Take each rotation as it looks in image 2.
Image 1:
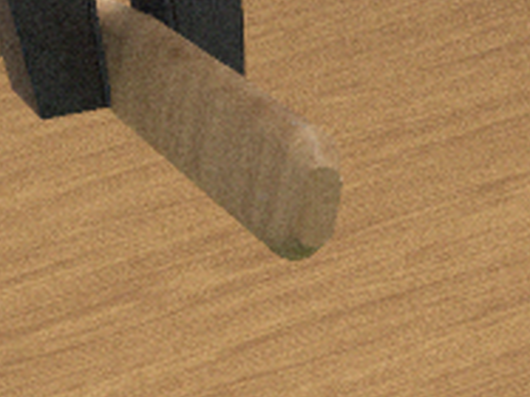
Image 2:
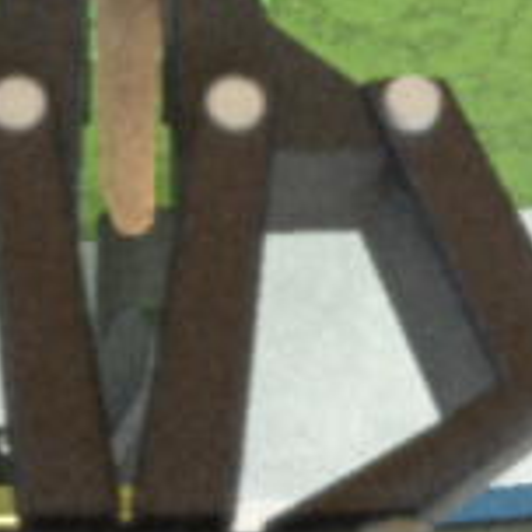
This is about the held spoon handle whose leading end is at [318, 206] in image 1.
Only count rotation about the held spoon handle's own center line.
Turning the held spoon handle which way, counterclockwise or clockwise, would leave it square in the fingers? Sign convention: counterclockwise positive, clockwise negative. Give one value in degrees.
-18
